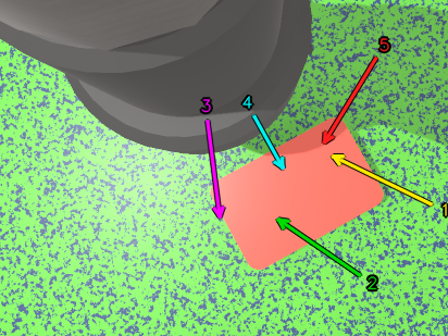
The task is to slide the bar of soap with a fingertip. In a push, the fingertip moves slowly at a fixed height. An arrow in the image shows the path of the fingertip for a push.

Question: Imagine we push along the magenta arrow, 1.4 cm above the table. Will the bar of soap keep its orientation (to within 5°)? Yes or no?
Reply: No
